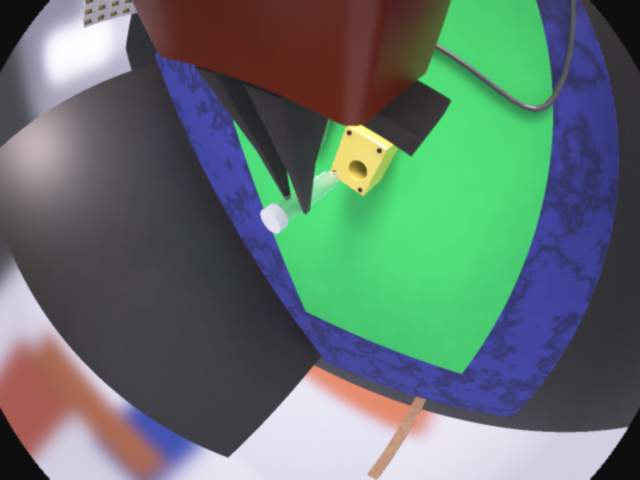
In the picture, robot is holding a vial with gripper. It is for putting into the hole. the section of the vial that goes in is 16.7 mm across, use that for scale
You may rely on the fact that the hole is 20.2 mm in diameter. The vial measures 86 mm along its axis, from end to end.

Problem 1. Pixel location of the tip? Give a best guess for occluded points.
(337, 173)

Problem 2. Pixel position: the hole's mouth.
(357, 170)

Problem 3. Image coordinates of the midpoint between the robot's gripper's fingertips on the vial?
(297, 204)

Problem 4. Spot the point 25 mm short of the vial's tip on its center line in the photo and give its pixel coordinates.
(321, 184)

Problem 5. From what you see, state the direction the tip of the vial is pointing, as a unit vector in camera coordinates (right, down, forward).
[0.60, -0.57, 0.56]

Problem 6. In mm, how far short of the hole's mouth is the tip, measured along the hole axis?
14.9 mm

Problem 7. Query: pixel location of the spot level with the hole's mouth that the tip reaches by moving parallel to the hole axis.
(345, 168)

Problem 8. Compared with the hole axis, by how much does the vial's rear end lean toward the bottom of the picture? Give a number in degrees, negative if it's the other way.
0

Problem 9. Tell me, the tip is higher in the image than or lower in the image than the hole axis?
Higher

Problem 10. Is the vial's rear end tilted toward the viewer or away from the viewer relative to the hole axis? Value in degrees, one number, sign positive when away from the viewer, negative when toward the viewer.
+2

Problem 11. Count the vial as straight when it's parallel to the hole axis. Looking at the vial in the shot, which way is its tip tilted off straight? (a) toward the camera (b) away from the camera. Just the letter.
a

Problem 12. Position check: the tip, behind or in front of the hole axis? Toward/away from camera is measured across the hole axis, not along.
Behind

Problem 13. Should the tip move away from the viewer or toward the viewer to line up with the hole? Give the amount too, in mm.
10.4 mm toward
